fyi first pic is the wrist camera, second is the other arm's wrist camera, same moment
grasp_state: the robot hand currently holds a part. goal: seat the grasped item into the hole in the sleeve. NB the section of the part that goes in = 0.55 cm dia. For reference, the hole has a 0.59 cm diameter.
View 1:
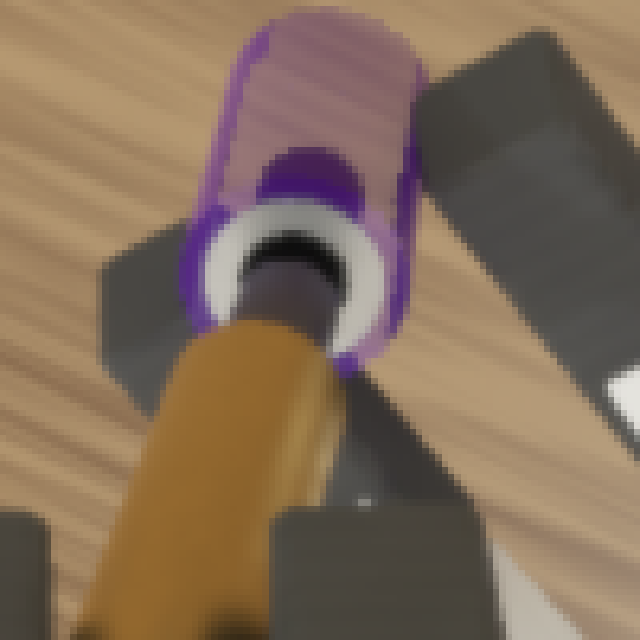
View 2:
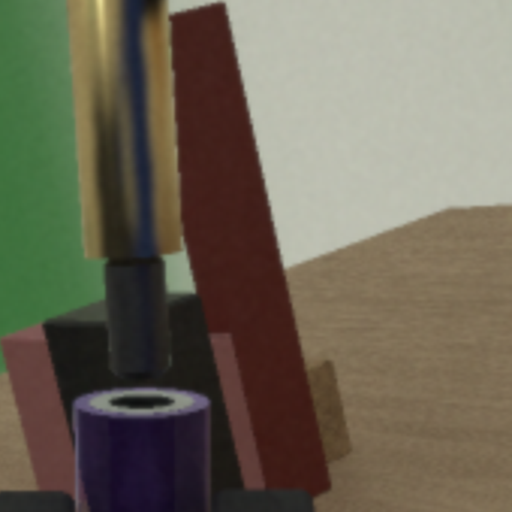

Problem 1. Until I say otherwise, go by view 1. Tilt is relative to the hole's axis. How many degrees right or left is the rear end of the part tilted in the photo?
3° left.
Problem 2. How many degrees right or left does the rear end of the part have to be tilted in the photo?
3° right.
